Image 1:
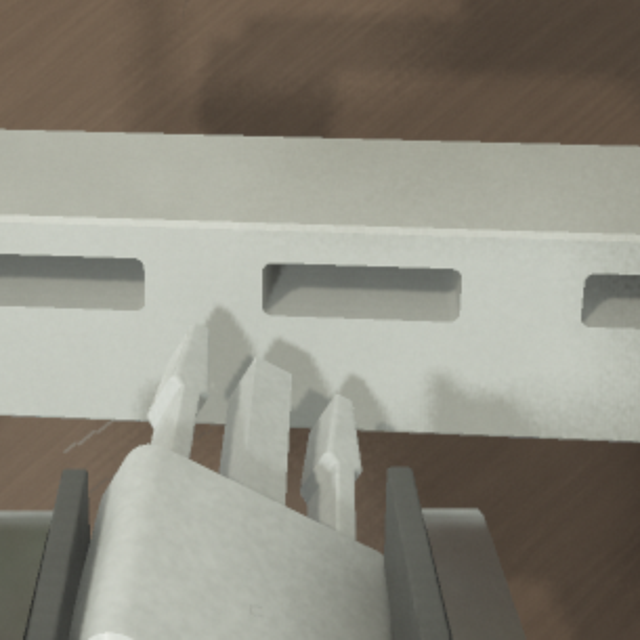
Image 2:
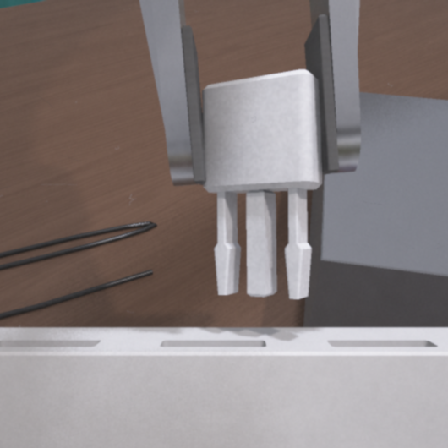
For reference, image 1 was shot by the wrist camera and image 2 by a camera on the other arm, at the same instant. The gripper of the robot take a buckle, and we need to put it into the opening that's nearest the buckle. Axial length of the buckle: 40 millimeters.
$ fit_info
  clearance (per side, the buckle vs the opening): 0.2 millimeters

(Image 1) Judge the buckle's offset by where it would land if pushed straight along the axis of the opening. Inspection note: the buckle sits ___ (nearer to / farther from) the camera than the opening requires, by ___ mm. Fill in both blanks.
Farther from, 5.4 mm
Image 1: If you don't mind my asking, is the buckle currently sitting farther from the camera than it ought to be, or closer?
farther
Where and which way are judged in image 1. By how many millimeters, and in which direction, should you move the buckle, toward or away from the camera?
5.4 mm toward the camera
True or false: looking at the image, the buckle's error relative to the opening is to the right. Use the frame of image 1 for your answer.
False
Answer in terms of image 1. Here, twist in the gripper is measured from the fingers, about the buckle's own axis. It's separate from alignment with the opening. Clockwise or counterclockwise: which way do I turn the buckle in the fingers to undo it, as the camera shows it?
counterclockwise
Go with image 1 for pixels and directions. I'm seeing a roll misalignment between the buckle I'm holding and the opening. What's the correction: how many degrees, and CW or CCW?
28° CCW
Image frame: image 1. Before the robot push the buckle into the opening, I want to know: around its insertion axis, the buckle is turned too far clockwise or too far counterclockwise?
Too far clockwise
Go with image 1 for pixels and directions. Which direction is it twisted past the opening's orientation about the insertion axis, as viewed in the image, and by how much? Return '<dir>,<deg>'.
clockwise,28
